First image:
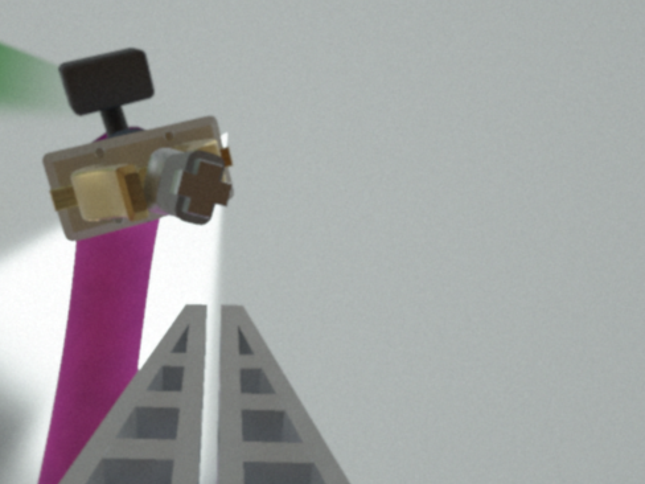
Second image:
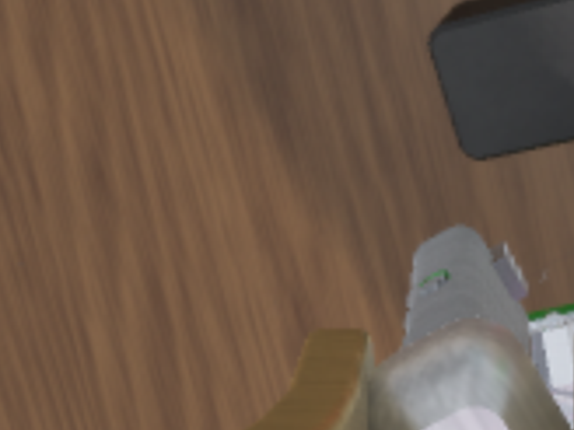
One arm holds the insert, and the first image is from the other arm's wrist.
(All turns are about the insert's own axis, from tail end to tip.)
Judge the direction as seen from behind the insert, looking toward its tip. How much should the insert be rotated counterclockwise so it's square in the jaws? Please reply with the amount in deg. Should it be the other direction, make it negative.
-29
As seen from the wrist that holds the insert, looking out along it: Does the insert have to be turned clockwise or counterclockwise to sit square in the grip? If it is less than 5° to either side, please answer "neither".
Clockwise
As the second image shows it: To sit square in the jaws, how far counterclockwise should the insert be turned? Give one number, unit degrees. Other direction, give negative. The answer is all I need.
-29
